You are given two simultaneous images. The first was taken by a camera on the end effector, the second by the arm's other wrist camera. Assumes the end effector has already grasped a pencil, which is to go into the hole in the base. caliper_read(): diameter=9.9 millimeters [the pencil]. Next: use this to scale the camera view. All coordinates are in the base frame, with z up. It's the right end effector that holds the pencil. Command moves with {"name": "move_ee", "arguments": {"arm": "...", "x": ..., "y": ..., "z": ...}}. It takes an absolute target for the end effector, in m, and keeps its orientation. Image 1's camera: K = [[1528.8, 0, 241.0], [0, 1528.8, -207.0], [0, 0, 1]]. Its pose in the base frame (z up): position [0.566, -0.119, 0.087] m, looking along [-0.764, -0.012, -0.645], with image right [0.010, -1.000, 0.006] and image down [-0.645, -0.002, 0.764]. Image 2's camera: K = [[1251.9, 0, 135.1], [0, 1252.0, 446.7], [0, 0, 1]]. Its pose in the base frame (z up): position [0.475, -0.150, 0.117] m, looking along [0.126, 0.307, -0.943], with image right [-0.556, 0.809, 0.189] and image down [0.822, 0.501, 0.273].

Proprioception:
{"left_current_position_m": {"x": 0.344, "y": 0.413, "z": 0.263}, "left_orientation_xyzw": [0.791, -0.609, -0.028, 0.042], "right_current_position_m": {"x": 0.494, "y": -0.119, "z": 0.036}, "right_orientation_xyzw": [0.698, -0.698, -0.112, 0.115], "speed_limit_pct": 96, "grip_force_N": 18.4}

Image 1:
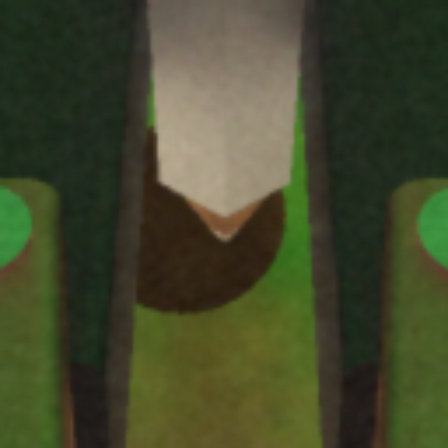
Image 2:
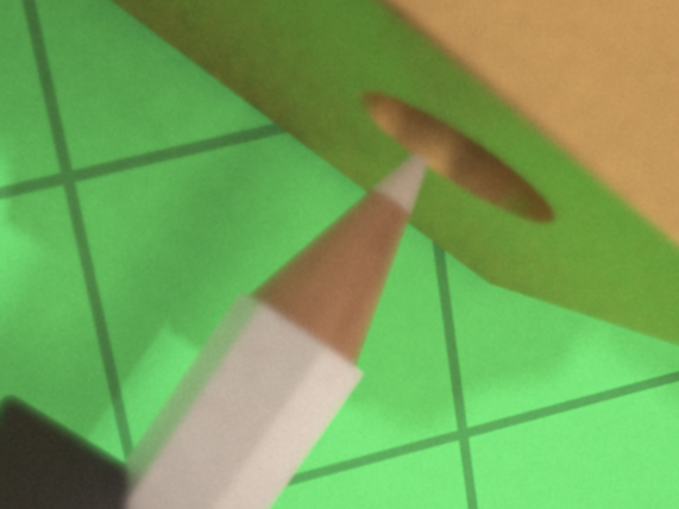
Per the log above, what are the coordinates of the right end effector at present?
{"x": 0.494, "y": -0.119, "z": 0.036}
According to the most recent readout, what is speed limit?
96%
